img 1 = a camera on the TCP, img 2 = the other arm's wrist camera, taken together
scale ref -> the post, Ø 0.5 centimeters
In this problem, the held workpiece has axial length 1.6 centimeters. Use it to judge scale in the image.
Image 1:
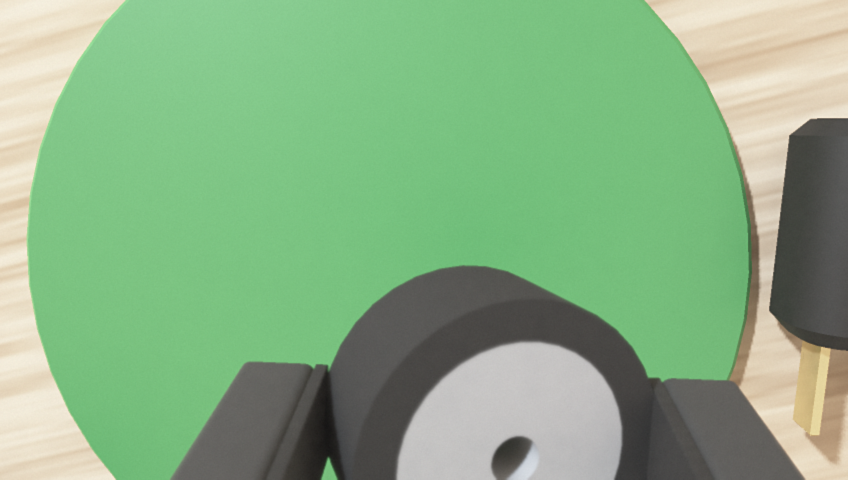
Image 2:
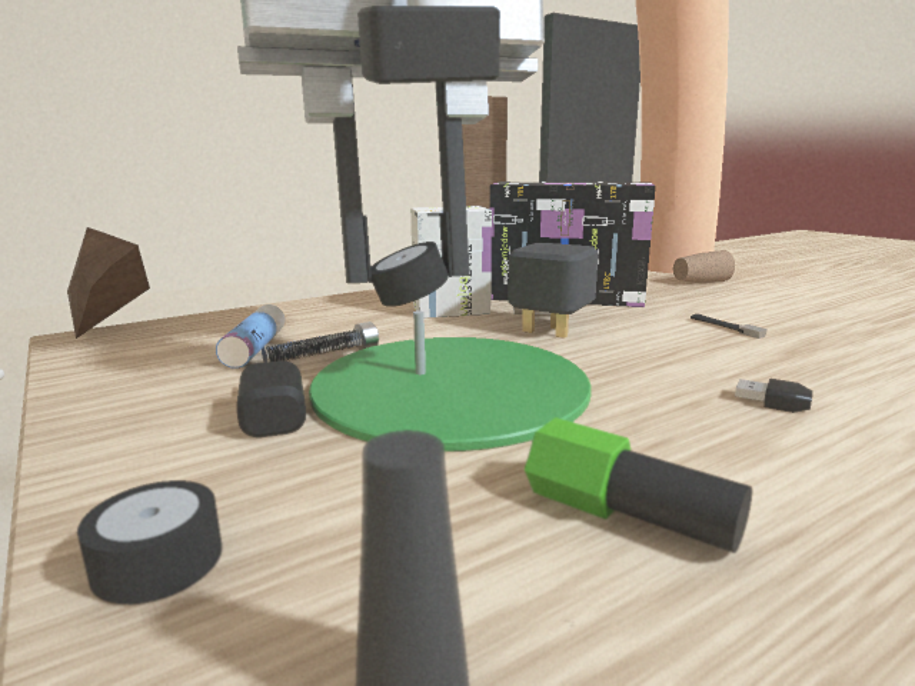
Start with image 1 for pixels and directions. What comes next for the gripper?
Tilt the held workpiece's tail end 22 degrees to the left, pivoting on its leading end. Move the held workpiece 2.2 mm to the left and 5.2 mm further from the camera. Then push it straight on.
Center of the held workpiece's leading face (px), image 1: [456, 398]
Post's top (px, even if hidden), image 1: [439, 400]
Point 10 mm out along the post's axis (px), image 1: [436, 430]
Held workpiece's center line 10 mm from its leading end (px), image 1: [490, 433]
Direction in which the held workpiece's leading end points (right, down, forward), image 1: [-0.31, -0.17, 0.93]
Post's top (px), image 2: [418, 312]
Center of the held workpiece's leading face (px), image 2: [415, 290]
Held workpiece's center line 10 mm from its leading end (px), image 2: [406, 270]
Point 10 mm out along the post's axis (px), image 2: [418, 291]
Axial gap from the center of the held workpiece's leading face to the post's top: 11.9 mm
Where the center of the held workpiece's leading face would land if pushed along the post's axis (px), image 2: [416, 315]
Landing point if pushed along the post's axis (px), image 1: [457, 365]

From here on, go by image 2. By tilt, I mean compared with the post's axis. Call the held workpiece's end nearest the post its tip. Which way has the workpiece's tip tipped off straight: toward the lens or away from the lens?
Away from the lens, by 4°.
